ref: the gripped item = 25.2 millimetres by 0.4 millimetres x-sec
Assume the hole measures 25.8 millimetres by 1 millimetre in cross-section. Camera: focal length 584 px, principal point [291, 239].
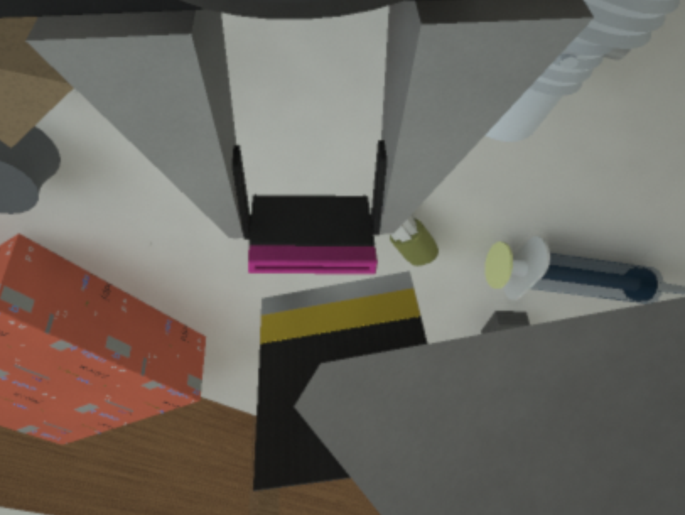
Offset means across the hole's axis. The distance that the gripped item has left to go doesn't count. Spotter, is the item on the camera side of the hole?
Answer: Yes
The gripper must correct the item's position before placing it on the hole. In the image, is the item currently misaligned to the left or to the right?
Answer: To the right
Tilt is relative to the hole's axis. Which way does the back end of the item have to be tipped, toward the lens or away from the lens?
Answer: Away from the lens
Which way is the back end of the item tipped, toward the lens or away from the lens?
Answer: Toward the lens
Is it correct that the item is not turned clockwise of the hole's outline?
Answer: Yes
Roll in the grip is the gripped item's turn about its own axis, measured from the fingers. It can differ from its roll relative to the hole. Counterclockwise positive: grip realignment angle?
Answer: +23°
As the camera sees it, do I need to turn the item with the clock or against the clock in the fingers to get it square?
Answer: against
